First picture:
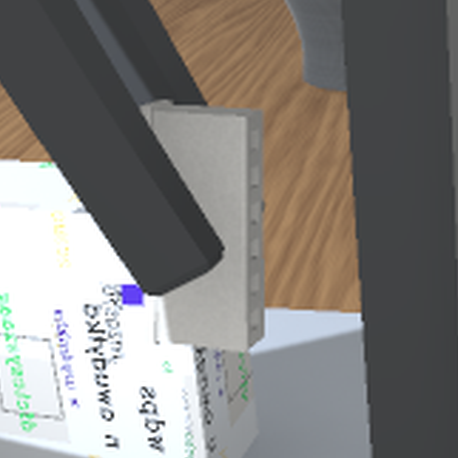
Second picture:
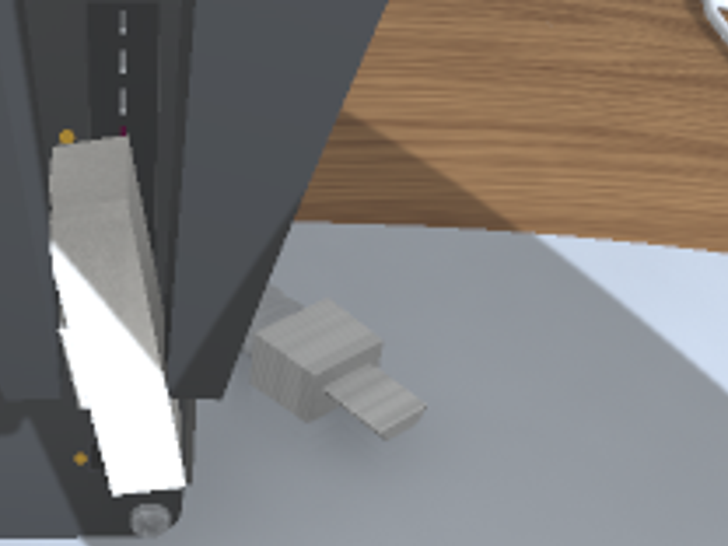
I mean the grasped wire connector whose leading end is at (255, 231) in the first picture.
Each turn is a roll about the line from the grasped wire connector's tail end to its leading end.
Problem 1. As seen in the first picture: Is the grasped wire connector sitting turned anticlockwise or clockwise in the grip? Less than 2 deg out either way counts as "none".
Clockwise
